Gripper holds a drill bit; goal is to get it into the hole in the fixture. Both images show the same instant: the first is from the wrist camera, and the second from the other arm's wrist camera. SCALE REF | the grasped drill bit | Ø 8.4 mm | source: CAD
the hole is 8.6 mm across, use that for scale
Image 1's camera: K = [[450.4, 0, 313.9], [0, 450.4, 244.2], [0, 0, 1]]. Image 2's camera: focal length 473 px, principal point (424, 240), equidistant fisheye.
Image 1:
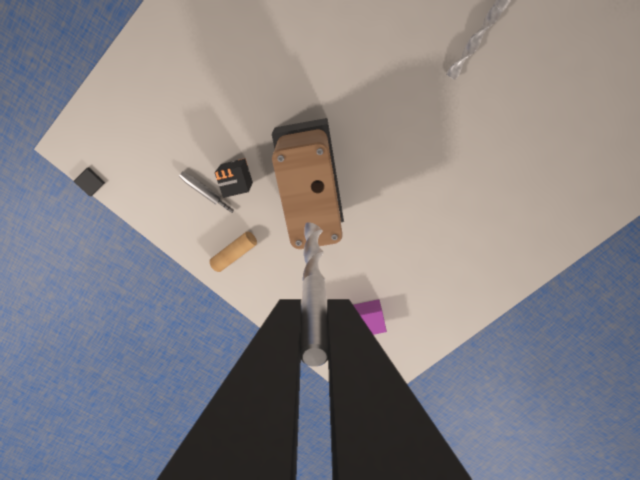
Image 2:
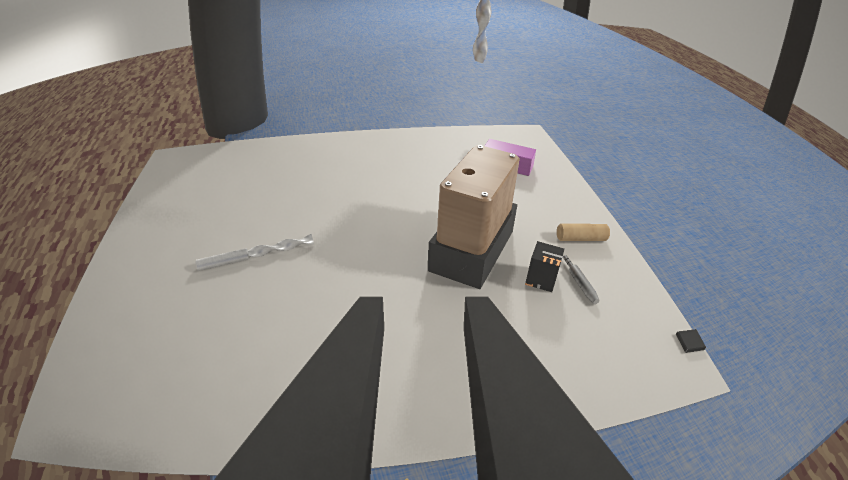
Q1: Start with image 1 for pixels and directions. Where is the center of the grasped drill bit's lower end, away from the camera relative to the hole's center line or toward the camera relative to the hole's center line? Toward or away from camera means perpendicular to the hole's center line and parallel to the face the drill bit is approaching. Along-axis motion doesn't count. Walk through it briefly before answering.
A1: Image 1: leading end at (313, 227), hole at (317, 186)
Image 2: leading end at (479, 60), hole at (468, 171)
Let g be the gap along the axis, d the offset away from image 1's camera, and s the offset to the right in image 1
s ≈ -2.4 mm
In image 1 it looks 18.7 mm out along the axis: 0.3 g + 0.96 d + 0.01 s = 18.7
In image 2 it looks 62.9 mm out along the axis: 0.87 g + 0.44 d + 0.24 s = 62.9
Solving: g = 74.9 mm, d = -3.9 mm
So: Toward
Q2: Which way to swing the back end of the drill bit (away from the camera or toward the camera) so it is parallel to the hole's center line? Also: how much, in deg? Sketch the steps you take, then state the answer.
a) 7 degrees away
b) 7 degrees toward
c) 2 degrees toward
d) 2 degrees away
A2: If it were straight, the drill bit would be seen about 22° from end-on
It's seen about 24° from end-on
Its back end leans 24 - 22 = 2° away from the camera, so its leading end points toward the camera
So: c
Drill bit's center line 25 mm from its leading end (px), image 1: (313, 252)
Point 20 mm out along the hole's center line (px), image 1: (317, 197)
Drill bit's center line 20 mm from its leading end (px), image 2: (482, 26)
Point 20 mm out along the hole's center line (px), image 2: (471, 143)
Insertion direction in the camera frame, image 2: [-0.03, 0.78, 0.62]
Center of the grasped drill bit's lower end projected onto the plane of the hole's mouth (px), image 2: (468, 175)
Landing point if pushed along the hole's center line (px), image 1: (313, 181)
